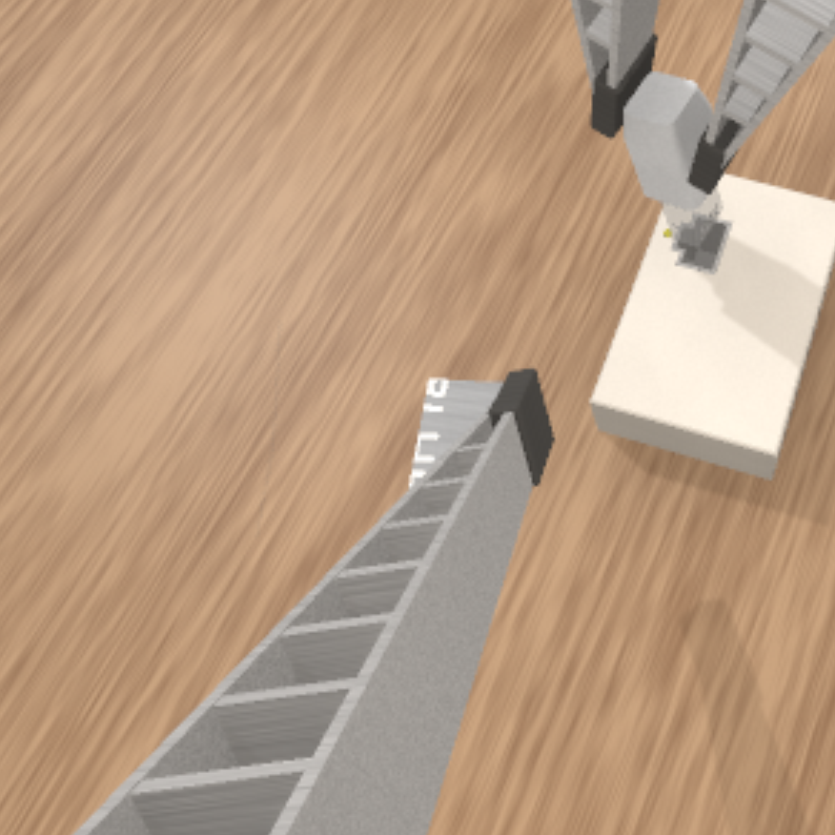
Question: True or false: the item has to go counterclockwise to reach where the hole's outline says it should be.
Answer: True.

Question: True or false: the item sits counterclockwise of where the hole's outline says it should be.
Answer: False.

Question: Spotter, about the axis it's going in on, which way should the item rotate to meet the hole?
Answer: Counterclockwise

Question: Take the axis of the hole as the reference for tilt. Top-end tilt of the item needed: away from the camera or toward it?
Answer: The top end needs tilting 7° toward the camera.

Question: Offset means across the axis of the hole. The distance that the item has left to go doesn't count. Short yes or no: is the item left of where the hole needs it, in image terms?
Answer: Yes

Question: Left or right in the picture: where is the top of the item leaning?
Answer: Left

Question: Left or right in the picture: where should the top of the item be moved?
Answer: Right
